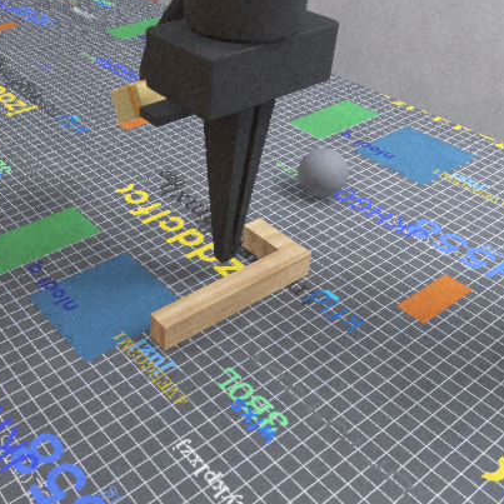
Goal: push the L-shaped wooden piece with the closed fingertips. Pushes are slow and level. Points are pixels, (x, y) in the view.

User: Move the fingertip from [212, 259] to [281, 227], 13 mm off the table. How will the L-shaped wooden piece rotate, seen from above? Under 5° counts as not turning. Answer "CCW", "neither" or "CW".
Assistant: CW
